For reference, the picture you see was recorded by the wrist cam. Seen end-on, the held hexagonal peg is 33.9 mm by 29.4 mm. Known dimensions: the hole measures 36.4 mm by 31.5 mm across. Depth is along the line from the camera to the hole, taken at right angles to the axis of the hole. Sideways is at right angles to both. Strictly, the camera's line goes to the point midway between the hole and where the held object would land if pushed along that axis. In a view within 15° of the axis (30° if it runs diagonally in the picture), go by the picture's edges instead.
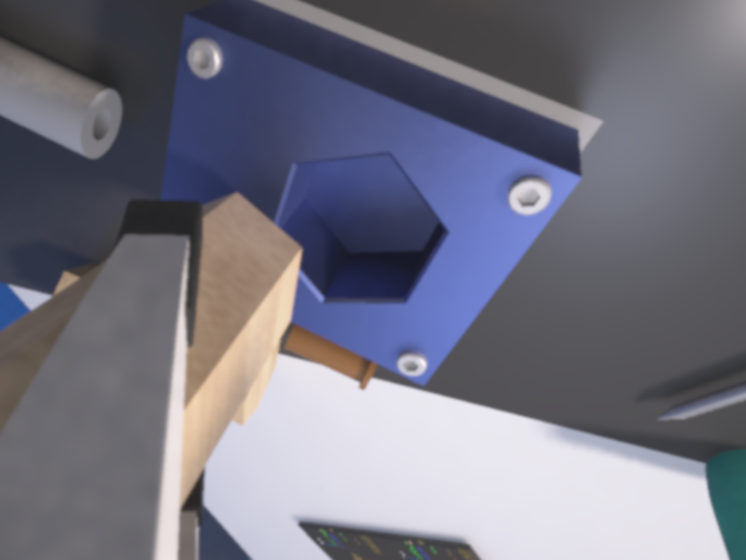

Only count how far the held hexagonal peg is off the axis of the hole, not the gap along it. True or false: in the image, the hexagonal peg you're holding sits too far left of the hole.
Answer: True
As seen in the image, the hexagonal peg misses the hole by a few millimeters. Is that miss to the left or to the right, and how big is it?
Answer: To the left, 16.8 mm
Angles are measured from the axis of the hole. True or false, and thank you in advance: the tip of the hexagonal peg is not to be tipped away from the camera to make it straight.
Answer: True
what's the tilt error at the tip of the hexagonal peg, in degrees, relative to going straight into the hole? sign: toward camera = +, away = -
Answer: -11°
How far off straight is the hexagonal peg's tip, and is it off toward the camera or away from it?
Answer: 11°, away from the camera
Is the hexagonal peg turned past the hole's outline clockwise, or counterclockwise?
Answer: counterclockwise
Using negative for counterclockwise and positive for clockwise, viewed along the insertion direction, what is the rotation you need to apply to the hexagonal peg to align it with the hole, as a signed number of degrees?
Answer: +12°
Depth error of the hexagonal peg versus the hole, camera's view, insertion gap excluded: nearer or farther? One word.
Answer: farther
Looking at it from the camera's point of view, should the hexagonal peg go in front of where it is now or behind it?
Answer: front
